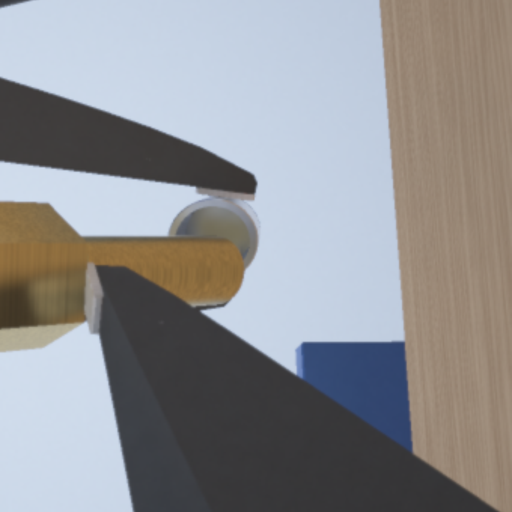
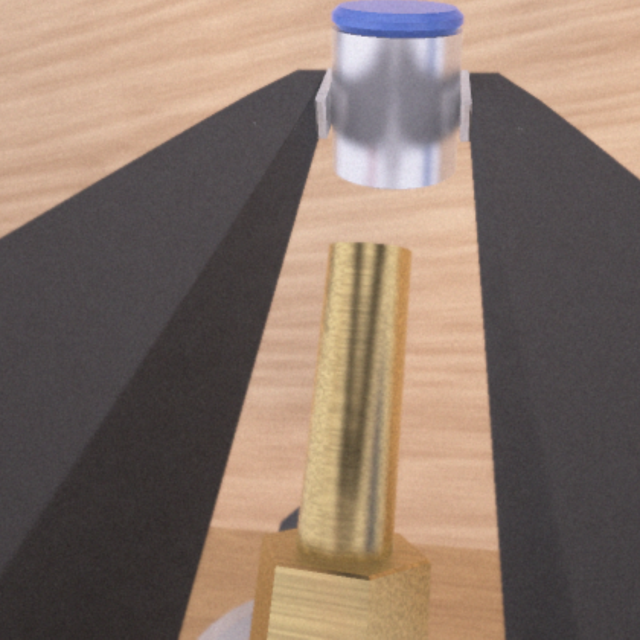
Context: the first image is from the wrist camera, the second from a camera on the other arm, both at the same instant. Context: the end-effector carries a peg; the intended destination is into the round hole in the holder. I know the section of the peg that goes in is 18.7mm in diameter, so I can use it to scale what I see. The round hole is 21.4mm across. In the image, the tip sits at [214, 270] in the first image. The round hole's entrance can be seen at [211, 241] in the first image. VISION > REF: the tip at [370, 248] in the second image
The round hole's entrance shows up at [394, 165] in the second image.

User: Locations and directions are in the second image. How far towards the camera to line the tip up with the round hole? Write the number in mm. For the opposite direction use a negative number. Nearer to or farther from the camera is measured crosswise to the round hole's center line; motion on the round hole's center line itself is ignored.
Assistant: 4.1
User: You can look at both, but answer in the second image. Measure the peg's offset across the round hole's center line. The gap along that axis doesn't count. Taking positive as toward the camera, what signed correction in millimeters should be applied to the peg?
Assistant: +4.1 mm
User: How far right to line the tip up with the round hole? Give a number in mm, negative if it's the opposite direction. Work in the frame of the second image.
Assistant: 4.7
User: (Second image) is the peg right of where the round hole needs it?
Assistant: no
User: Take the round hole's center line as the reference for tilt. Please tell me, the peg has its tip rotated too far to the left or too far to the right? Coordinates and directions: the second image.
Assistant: Too far to the right.
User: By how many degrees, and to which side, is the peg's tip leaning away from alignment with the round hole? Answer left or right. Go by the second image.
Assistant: 4 degrees, right
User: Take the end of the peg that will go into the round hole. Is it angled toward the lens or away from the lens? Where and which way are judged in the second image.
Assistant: Away from the lens
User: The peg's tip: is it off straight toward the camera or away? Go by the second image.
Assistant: Away, by 36°.
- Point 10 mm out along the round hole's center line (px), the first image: [208, 245]
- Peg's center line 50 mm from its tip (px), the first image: [68, 275]
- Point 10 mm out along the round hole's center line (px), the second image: [393, 210]
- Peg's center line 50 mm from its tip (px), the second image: [347, 509]
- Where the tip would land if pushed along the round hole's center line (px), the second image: [372, 158]
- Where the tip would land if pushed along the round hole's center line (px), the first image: [220, 260]
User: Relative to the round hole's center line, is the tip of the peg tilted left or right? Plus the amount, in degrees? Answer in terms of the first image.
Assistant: Right, 36°
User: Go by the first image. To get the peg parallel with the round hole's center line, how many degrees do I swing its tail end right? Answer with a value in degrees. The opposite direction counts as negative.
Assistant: 36
